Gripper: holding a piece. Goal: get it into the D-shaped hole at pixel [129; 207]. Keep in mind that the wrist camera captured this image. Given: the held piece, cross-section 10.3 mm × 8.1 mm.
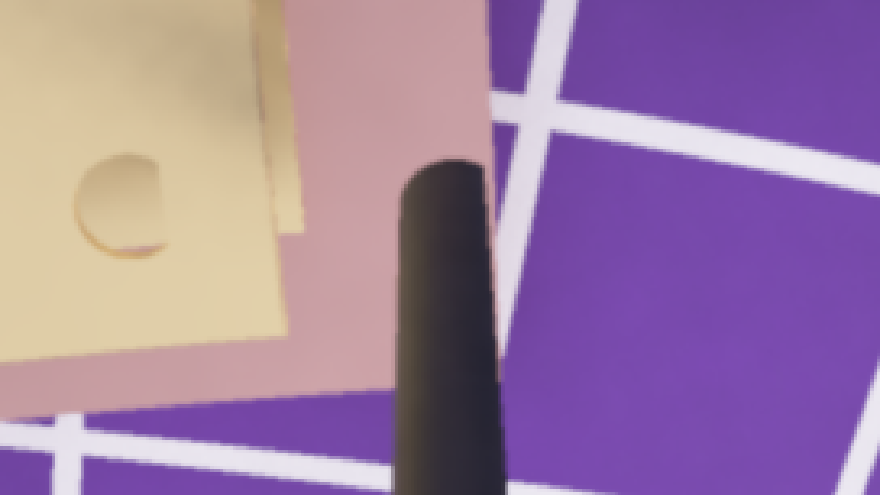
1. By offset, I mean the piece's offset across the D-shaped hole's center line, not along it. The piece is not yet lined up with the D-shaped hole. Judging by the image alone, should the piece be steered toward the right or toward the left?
Toward the left

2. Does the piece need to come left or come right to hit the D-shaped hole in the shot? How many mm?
Left, 30.5 mm

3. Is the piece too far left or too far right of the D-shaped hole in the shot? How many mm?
Right, 30.5 mm

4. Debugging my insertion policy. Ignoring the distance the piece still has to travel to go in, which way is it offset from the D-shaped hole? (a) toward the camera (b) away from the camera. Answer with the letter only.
a

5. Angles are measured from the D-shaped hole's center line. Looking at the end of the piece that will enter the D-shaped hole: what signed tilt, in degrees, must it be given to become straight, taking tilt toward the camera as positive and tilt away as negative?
-7°
